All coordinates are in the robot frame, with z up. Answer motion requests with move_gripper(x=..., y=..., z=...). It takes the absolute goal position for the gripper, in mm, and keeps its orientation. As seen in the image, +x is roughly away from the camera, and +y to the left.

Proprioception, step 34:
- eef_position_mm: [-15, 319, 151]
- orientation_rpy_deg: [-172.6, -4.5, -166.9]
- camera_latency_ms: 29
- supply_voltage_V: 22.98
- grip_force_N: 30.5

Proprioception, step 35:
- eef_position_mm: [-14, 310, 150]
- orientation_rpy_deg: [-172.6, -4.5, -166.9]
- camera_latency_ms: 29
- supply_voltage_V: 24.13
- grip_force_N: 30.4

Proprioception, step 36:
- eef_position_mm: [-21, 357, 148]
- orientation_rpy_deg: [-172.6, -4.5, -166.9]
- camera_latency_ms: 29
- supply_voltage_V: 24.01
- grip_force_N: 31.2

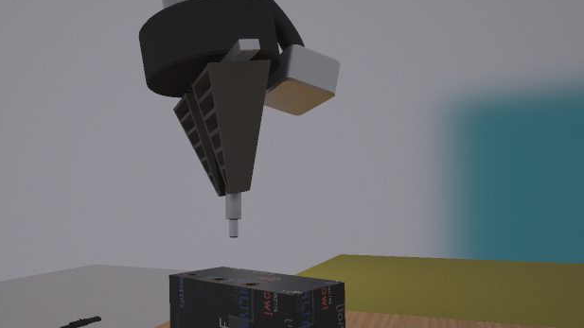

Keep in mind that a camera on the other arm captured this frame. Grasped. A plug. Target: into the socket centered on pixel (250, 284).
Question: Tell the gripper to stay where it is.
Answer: move_gripper(x=-21, y=357, z=148)
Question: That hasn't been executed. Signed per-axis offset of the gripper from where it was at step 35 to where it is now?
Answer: [-7, 47, -2]
